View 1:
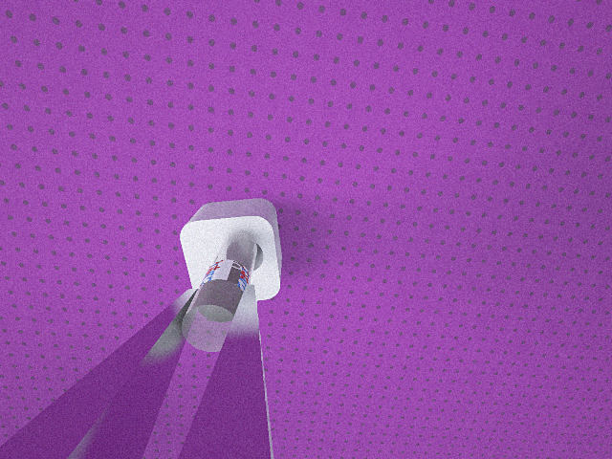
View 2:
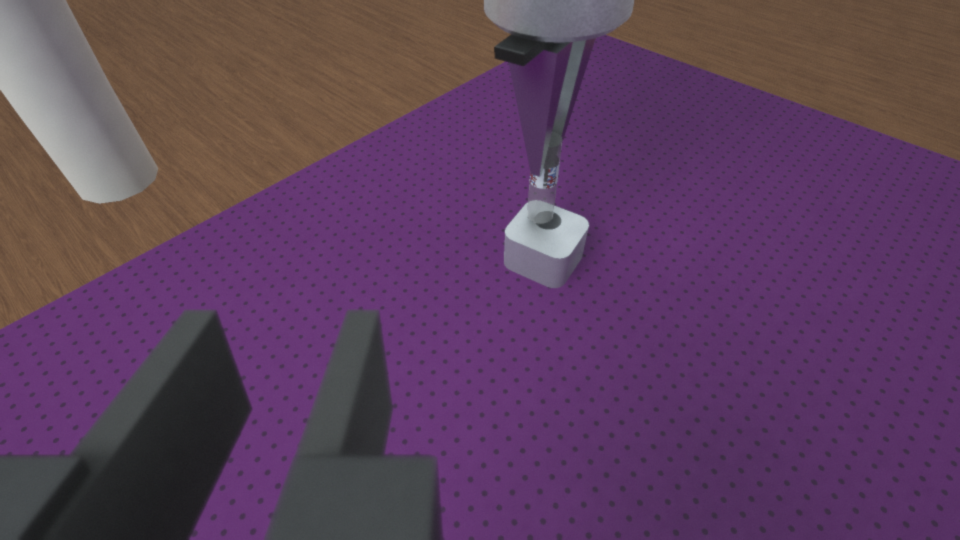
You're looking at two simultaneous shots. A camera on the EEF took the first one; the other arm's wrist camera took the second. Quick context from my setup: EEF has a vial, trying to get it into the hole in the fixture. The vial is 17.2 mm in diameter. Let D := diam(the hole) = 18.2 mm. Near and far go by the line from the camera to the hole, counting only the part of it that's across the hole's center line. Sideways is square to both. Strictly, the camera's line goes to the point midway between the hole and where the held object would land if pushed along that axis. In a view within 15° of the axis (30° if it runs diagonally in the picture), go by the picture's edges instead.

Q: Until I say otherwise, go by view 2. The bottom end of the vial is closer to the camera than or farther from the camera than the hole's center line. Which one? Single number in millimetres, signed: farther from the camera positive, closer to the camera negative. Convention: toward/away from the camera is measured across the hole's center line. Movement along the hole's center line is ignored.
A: +1
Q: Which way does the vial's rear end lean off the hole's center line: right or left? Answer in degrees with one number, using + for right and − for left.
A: -0.5
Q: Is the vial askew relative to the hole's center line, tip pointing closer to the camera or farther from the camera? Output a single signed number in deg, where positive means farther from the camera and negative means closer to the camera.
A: -1.1
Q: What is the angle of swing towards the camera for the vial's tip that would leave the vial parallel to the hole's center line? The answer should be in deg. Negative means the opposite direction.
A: -1.1
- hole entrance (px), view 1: (244,256)
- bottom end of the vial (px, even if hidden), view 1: (239,248)
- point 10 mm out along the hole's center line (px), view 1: (241,266)
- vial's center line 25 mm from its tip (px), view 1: (230,274)
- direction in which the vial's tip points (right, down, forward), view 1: [-0.05, -0.35, 0.93]
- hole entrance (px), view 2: (547,220)
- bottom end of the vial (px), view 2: (539,215)
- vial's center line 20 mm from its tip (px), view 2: (542,192)
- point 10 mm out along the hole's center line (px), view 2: (549,208)
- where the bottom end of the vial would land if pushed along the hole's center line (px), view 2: (539,218)
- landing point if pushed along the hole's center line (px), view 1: (239,246)
